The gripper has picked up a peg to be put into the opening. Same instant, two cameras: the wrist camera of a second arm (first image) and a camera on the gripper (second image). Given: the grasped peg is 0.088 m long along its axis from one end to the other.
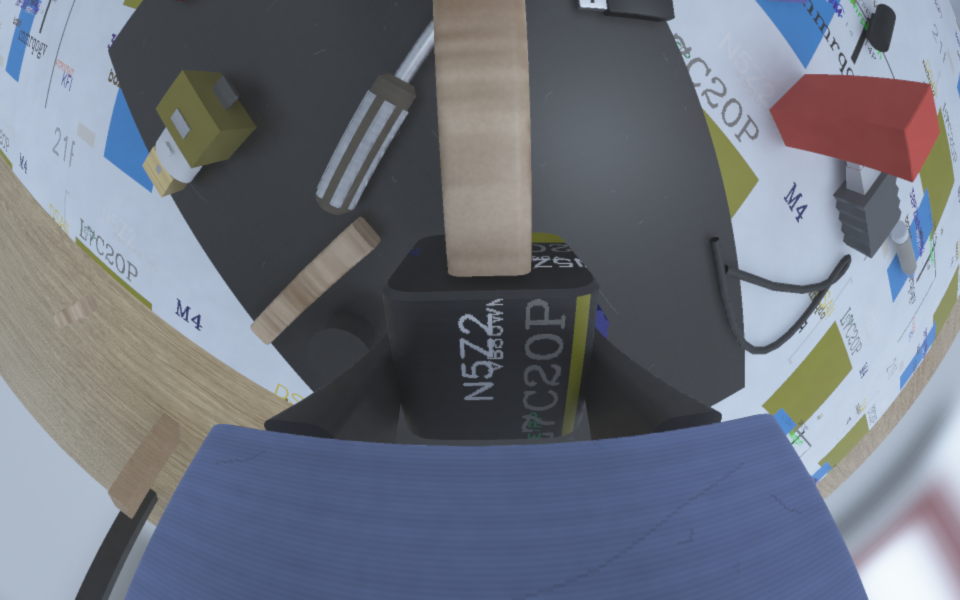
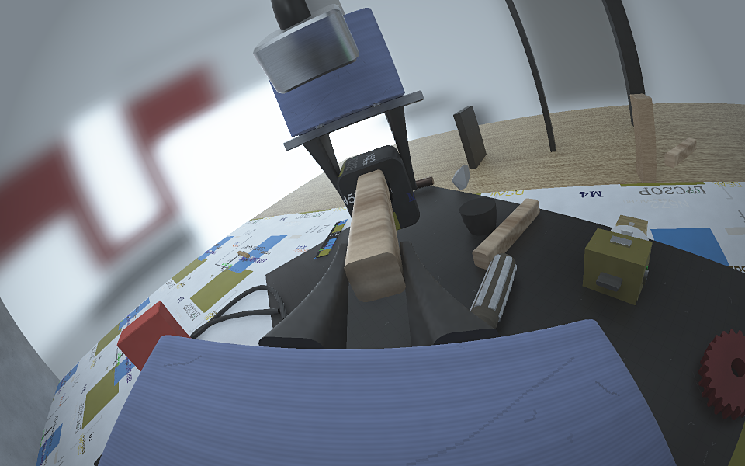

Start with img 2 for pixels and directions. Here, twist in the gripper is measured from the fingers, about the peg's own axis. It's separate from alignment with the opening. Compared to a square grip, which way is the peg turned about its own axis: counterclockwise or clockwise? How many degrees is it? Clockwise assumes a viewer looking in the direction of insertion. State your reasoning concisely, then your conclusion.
Across its tip, its midline runs from (360, 188) to (385, 180)
Square in the fingers, that would run from (360, 185) to (386, 184)
So it's rolled about 17° counterclockwise
Final answer: 17° counterclockwise
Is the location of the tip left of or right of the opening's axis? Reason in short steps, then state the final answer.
Tip at (373, 184), opening at (377, 194)
Gap along the axis ≈ 1.8 mm
Pushed straight in, it lands at (373, 183)
Its miss has a component of 3.2 px left
Scale that way ≈ 1.75 px/mm
Offset = 3.2 / 1.75 = 1.8 mm
Final answer: Left
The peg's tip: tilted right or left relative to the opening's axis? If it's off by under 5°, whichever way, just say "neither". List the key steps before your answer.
Tip at (373, 184)
50 mm back along its center line: (374, 222)
If it were straight, that would be at (375, 226)
The difference has a component of 0.6 px left
At about 2.51 px/mm, that's 0.6 / 2.51 = 0.2 mm
Its rear end leans asin(0.2 / 50) = 0° that way
Final answer: neither
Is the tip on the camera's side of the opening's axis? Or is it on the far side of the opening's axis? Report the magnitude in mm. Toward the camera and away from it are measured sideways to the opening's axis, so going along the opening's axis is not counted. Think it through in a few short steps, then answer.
Img 2: tip at (373, 184), opening at (377, 194)
Img 1: tip at (489, 261), opening at (490, 259)
Let g be the gap along the axis, d the offset away from img 2's camera, and s the offset to the right in img 2
s ≈ -1.9 mm
In img 2 it looks -5.7 mm out along the axis: 0.37 g + 0.93 d + 0.01 s = -5.7
In img 1 it looks -0.3 mm out along the axis: 0.96 g + 0.27 d + 0.08 s = -0.3
Solving: g = 1.8 mm, d = -6.8 mm
Final answer: 6.8 mm to the camera's side
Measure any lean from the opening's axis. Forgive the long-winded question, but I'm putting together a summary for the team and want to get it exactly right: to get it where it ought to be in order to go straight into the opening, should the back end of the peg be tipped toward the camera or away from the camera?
Away
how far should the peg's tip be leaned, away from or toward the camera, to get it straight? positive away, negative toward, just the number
-2°
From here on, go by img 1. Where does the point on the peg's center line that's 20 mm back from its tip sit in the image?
(486, 155)
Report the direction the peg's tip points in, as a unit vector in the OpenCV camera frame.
[0.04, 0.90, 0.43]
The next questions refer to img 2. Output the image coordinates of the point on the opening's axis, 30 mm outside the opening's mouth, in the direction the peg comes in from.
(378, 217)
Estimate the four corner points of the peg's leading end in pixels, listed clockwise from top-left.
(356, 176), (381, 168), (389, 192), (365, 200)
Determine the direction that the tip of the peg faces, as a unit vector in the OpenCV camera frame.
[-0.01, -0.46, 0.89]
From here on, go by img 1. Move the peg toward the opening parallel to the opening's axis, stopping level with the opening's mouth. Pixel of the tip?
(490, 270)
